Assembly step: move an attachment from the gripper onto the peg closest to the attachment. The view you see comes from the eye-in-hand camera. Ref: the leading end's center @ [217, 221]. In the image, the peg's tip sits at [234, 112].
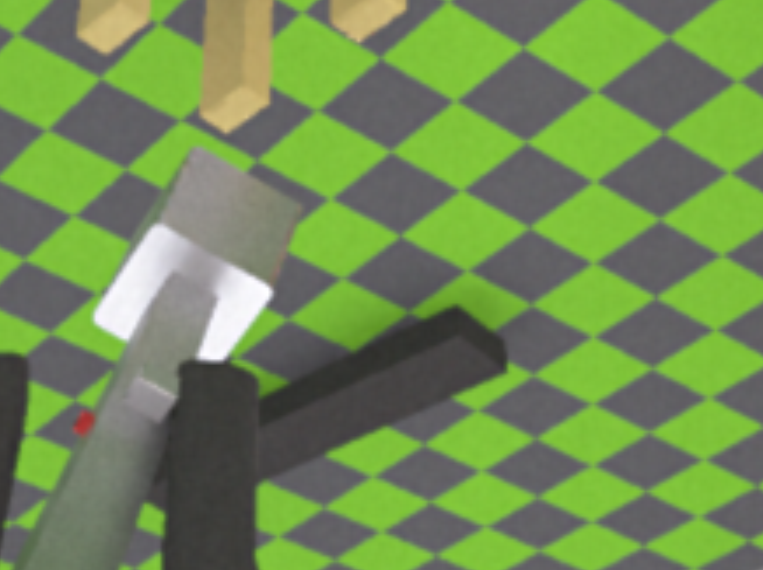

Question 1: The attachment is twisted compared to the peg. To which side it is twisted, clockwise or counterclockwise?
Counterclockwise
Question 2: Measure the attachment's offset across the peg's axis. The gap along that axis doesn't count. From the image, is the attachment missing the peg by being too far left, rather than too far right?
Yes
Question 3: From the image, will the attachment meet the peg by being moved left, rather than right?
No
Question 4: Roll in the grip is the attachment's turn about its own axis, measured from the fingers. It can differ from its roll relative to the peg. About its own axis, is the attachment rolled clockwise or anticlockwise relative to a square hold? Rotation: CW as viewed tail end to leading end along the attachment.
clockwise
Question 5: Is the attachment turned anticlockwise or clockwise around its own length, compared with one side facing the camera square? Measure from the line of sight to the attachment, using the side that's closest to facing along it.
clockwise
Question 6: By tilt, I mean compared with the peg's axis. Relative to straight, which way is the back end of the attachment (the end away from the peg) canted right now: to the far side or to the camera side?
Camera side
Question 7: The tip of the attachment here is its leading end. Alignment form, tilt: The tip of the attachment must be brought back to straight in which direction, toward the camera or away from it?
The tip must be brought back 10.8° toward the camera.
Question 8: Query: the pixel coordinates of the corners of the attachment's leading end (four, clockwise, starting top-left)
[195, 140], [306, 205], [238, 298], [131, 237]
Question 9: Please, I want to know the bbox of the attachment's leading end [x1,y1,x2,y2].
[131, 140, 306, 298]
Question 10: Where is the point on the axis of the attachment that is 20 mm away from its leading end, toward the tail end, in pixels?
[139, 398]
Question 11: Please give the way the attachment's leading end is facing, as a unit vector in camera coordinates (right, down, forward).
[0.25, -0.52, 0.82]
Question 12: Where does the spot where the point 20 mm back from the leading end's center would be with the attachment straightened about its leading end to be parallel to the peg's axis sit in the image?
[206, 440]
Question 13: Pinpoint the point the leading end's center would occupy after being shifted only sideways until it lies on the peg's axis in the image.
[229, 228]
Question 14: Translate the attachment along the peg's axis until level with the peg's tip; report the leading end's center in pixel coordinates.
[223, 105]
